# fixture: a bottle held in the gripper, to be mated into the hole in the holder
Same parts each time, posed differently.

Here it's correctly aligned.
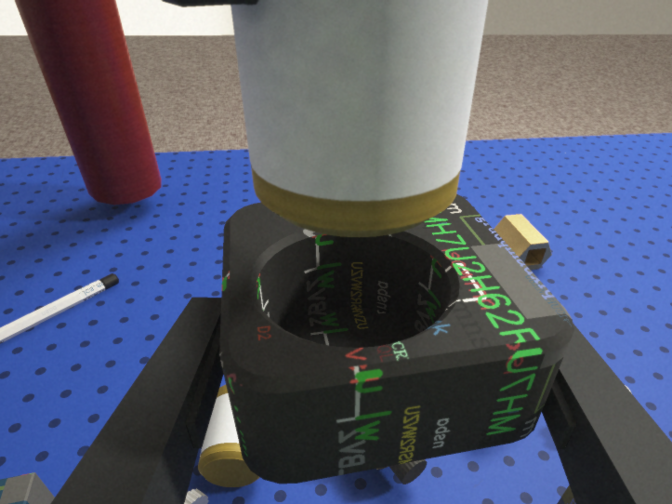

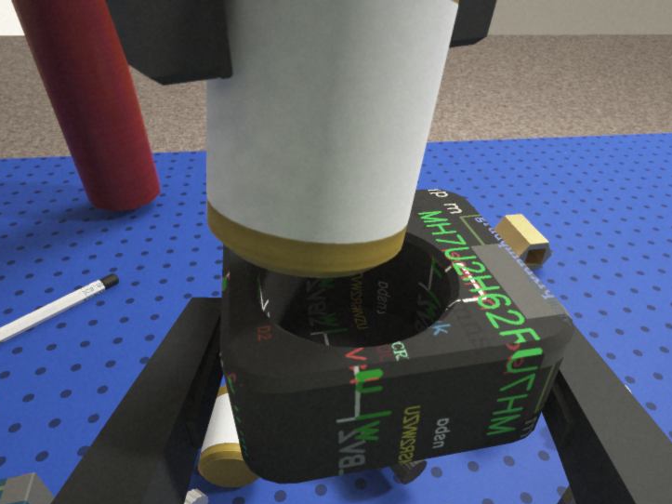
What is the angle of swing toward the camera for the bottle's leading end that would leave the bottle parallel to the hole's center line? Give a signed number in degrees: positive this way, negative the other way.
-6
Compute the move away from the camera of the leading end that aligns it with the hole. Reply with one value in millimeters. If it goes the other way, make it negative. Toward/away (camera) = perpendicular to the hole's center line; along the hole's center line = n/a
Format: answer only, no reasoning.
+1.1
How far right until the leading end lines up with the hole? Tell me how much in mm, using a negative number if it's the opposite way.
+6.6
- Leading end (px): (306, 237)
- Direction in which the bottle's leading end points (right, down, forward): [-0.16, 0.86, 0.49]
